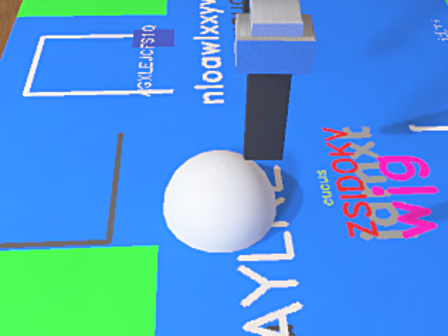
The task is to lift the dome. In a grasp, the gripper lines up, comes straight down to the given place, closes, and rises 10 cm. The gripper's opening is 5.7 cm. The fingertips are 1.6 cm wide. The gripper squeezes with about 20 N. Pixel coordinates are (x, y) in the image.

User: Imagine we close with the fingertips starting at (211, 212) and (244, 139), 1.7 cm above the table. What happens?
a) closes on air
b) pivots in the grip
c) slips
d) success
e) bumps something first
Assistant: e
